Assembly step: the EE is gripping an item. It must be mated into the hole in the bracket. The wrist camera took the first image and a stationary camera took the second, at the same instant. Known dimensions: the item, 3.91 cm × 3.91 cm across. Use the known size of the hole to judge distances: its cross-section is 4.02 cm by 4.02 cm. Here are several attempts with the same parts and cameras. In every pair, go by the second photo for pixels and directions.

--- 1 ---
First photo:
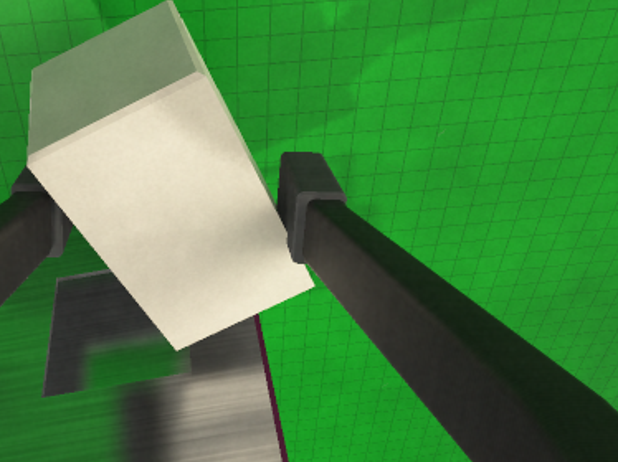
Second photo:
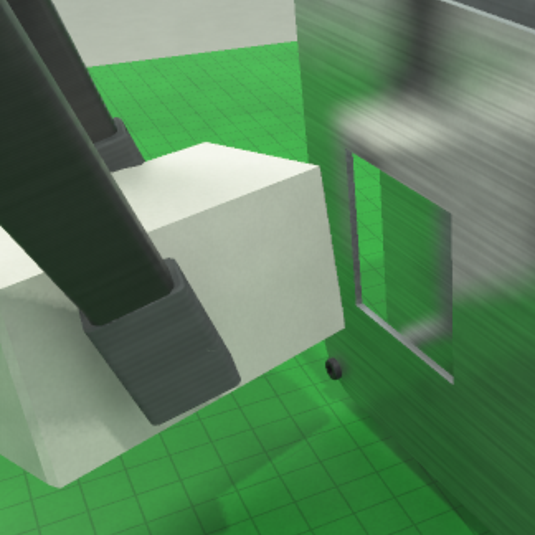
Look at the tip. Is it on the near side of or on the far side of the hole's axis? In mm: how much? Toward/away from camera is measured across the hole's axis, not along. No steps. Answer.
Far side, 31 mm
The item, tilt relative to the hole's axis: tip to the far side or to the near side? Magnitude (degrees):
Far side, 13°
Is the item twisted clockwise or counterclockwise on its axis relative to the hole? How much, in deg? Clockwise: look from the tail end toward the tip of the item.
Counterclockwise, 7°
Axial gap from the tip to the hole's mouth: 11 mm

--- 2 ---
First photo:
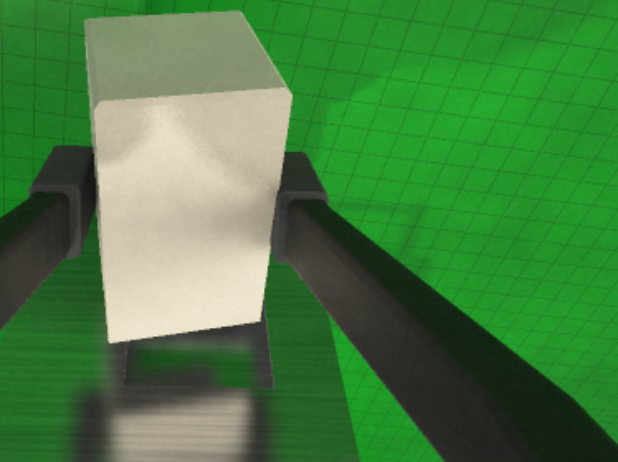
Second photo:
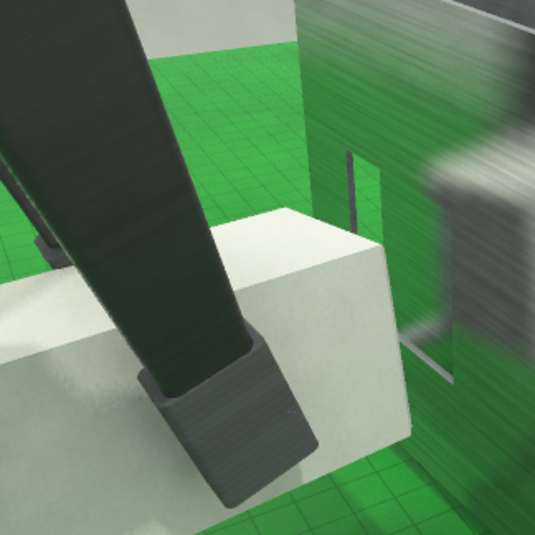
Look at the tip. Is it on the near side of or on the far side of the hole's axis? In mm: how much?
Near side, 5 mm
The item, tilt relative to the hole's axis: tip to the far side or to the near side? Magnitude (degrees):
0°
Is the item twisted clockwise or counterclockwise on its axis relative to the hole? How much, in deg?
Counterclockwise, 11°
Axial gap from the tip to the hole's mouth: 16 mm

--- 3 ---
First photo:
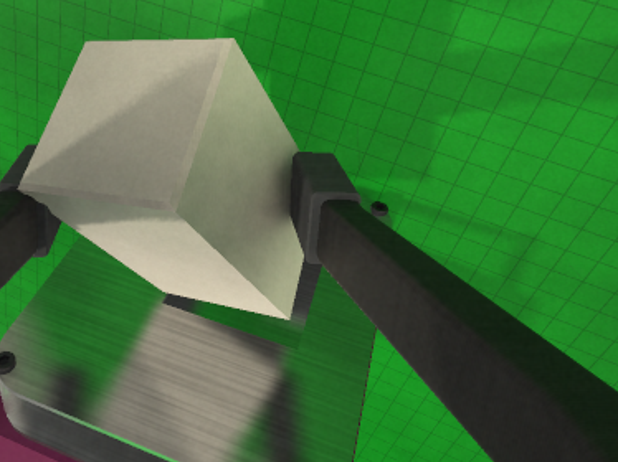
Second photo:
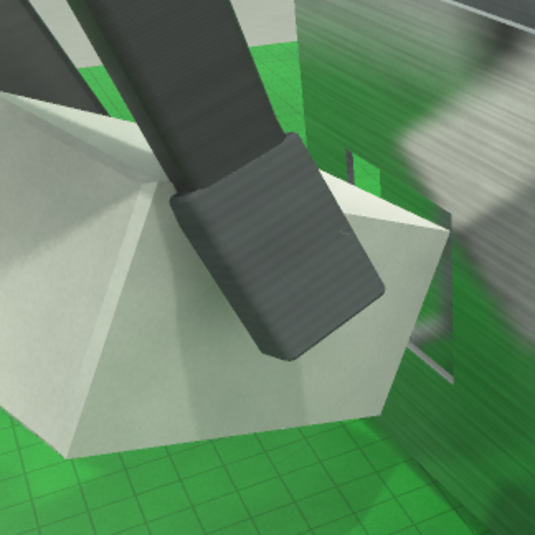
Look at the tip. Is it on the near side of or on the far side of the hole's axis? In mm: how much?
Near side, 3 mm
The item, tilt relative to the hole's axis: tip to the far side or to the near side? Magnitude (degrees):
Far side, 30°
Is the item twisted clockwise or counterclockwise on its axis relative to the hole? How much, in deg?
Clockwise, 2°
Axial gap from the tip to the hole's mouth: 14 mm

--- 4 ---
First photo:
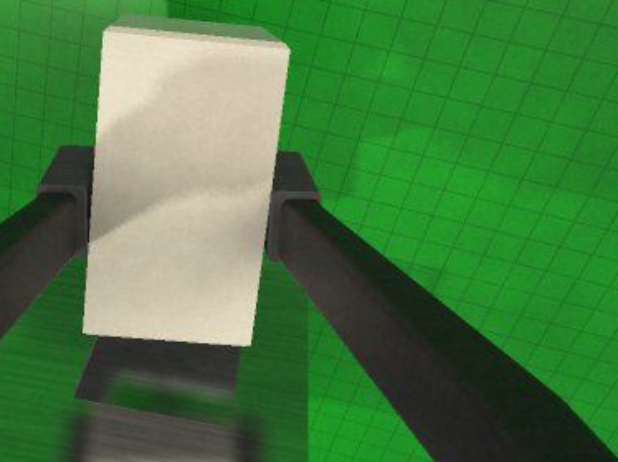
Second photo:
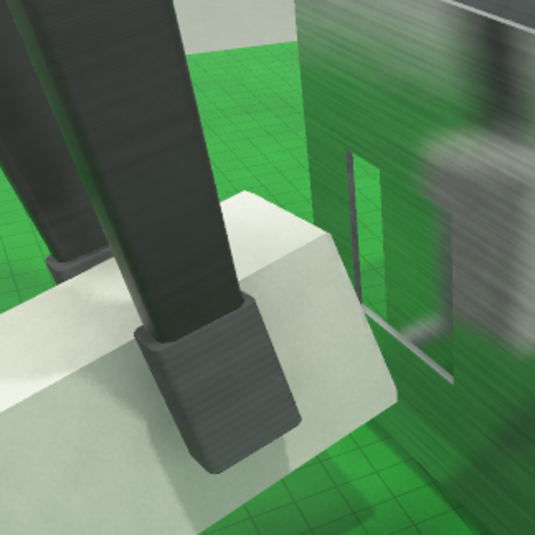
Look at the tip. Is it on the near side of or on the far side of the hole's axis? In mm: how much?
0 mm
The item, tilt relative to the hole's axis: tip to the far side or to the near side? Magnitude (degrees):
Near side, 8°
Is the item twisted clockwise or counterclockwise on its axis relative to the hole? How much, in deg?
Counterclockwise, 10°
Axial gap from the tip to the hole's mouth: 18 mm

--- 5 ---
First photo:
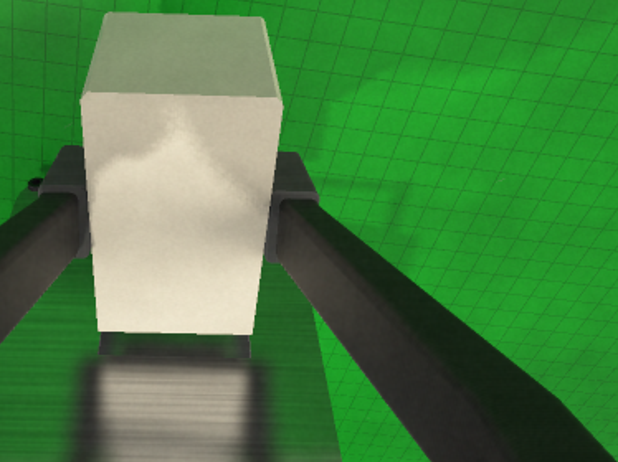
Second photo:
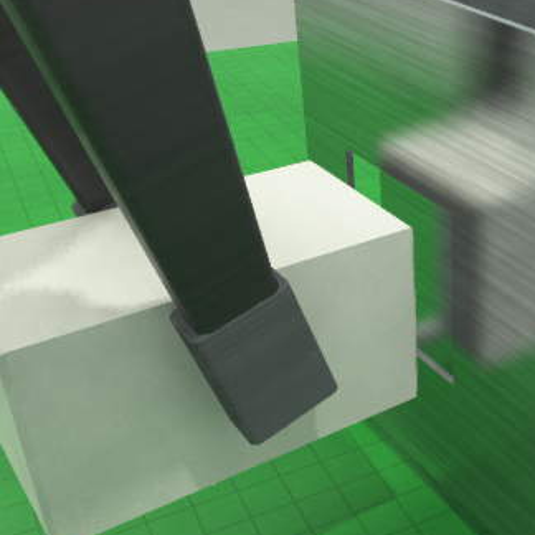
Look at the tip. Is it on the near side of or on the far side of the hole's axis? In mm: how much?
0 mm
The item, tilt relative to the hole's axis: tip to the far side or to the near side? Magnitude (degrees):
0°
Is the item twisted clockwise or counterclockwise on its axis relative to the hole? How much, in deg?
0°
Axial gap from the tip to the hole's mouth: 8 mm

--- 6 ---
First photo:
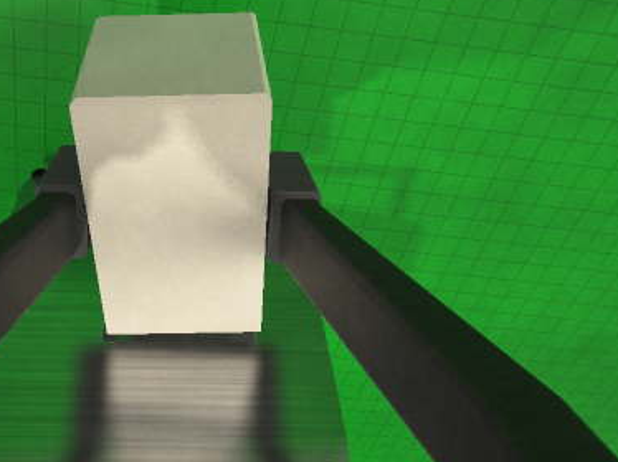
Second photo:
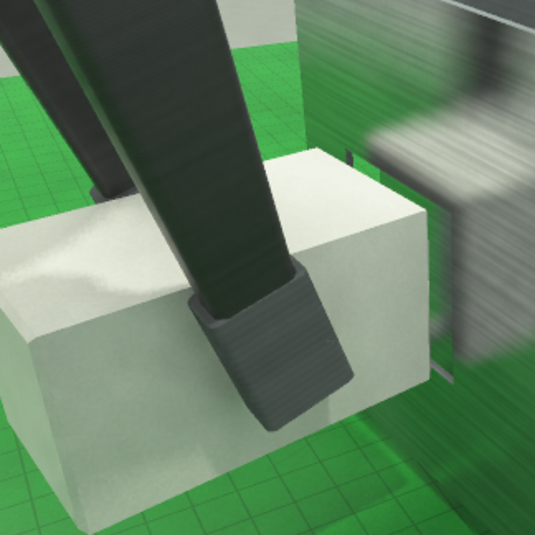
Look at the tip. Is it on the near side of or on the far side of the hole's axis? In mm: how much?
0 mm
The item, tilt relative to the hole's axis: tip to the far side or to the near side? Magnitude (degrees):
Far side, 2°
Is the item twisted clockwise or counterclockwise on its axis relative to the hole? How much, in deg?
0°
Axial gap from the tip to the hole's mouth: 4 mm
